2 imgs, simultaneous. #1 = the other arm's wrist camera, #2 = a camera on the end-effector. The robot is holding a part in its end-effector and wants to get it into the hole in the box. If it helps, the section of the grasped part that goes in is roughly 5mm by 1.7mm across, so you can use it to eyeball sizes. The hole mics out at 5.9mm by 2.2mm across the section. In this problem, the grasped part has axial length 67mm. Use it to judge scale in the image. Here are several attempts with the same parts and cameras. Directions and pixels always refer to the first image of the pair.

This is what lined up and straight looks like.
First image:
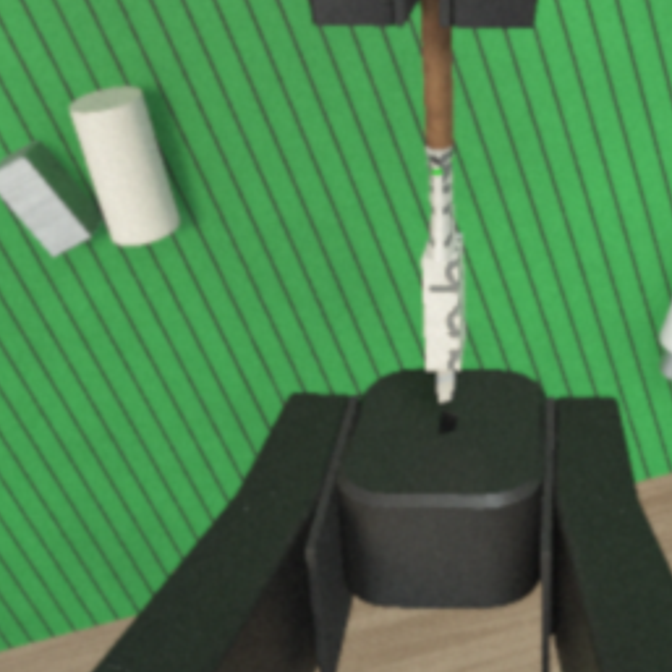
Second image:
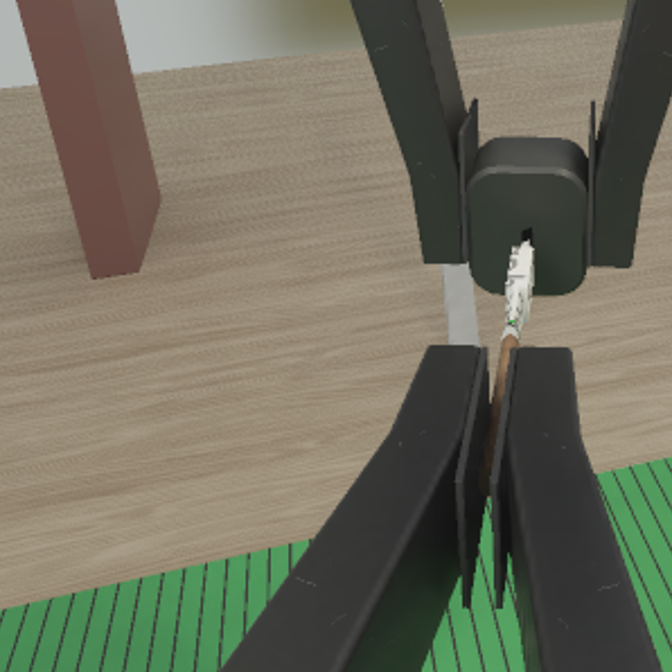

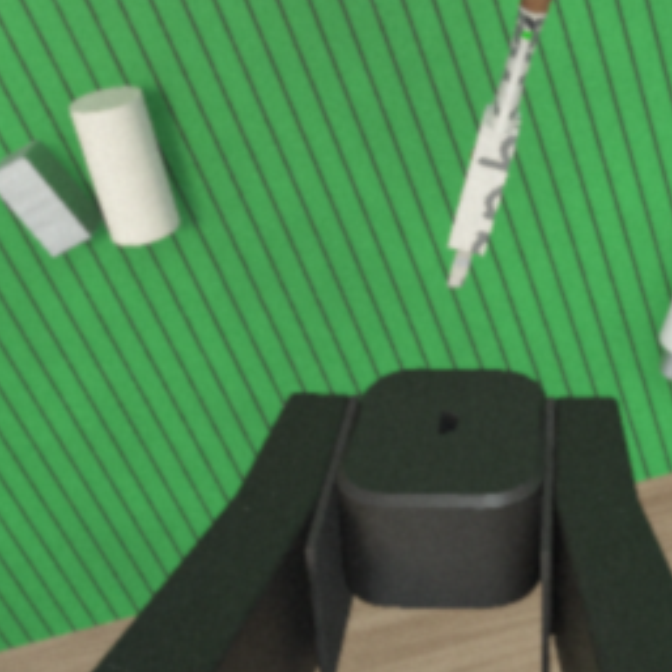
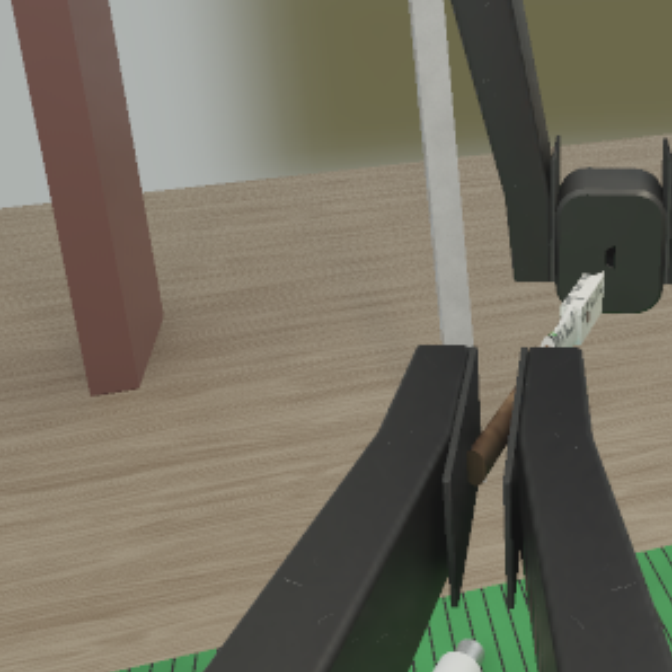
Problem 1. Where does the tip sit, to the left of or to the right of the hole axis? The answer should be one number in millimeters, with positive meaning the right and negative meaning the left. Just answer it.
1.5
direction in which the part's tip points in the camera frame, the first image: [-0.28, 0.89, 0.36]

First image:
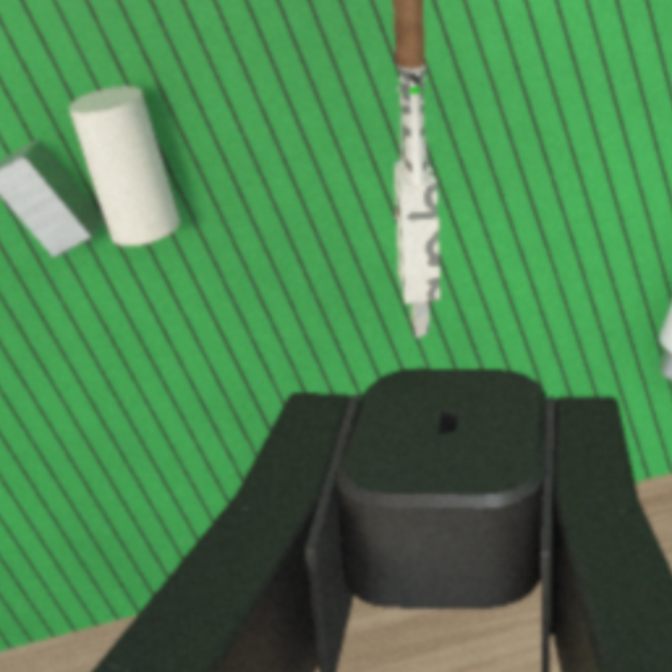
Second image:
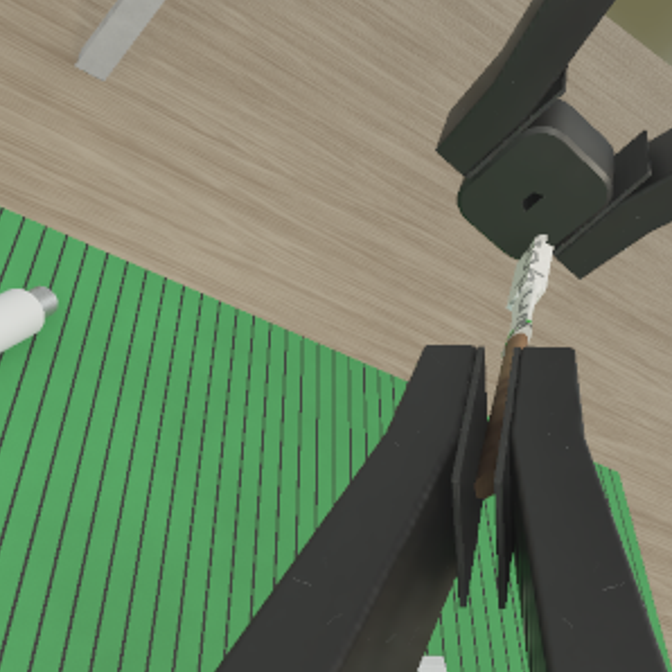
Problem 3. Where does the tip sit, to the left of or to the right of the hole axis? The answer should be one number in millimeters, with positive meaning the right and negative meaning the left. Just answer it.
-3.1
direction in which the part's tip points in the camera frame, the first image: [-0.02, 0.93, 0.38]

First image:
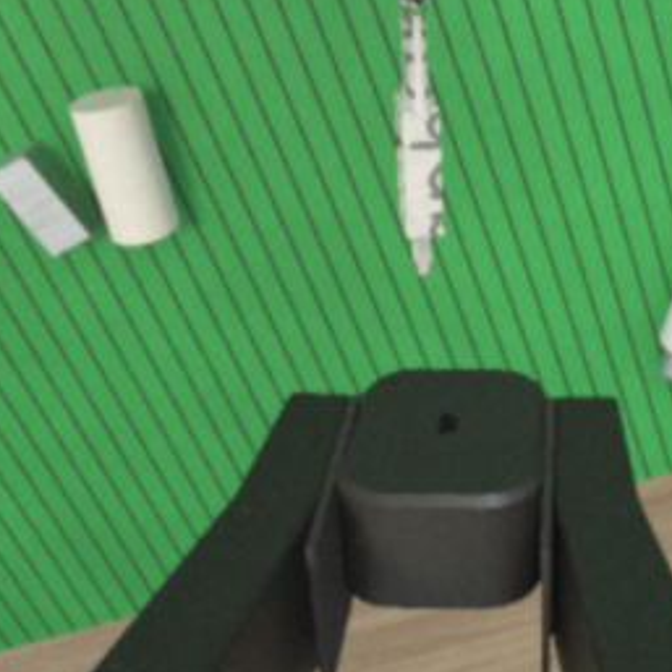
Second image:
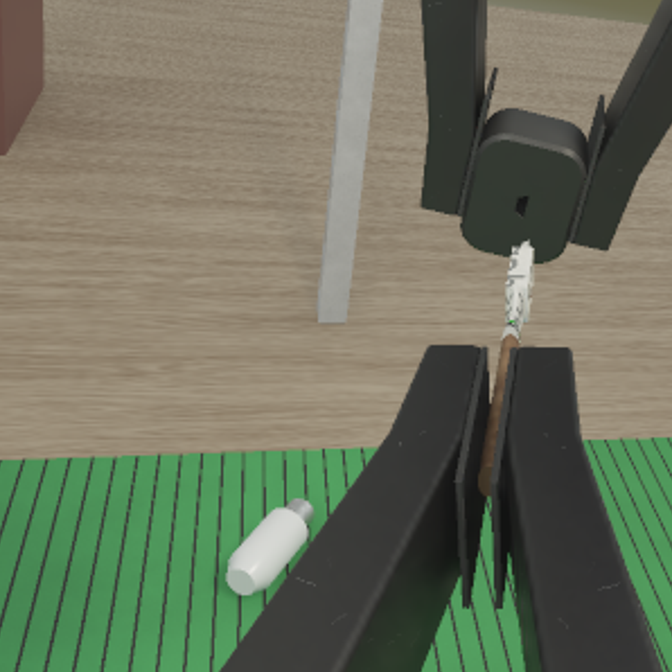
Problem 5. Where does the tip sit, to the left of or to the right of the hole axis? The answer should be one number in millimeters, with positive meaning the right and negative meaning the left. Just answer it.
-2.5
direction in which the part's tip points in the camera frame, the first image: [-0.02, 0.93, 0.38]

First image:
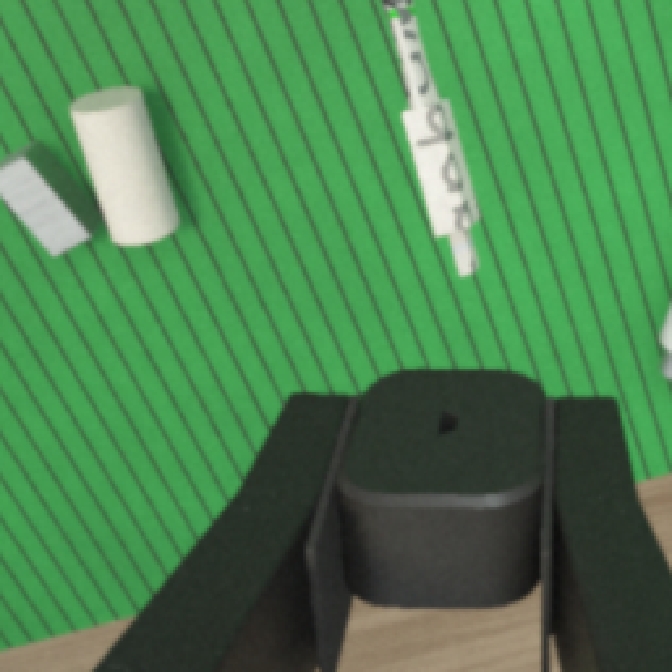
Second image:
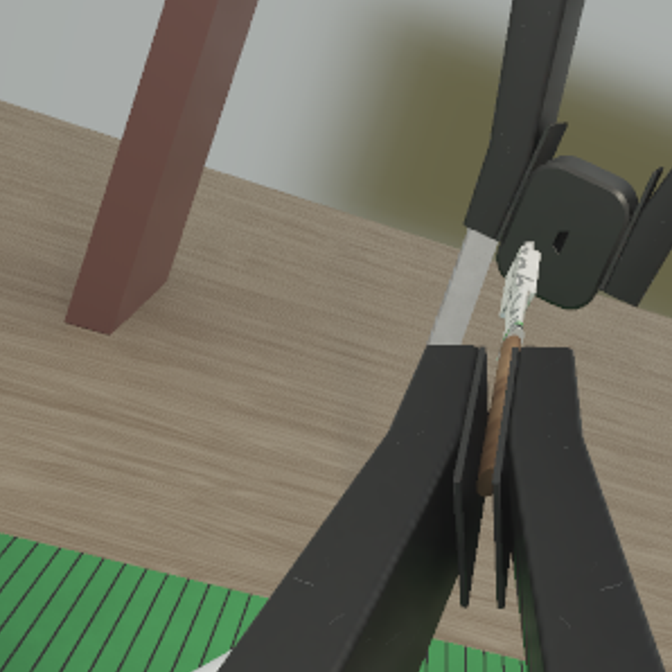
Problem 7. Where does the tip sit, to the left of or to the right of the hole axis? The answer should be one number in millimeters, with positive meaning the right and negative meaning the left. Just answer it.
3.2
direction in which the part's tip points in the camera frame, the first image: [0.24, 0.96, 0.14]
